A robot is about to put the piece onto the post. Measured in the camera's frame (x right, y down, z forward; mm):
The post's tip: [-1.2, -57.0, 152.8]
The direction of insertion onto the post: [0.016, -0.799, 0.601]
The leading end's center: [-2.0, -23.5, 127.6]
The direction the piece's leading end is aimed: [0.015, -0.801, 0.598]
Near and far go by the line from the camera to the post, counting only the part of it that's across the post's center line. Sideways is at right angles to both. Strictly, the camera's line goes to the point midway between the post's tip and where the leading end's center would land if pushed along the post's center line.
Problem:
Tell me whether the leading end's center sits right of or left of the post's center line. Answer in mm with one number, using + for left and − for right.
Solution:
0.1
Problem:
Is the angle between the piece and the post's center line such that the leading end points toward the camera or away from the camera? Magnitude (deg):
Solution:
0 deg
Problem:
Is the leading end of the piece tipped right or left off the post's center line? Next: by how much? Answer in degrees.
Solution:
0 deg
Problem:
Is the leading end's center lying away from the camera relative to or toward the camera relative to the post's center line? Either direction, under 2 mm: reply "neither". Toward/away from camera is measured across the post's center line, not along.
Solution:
neither
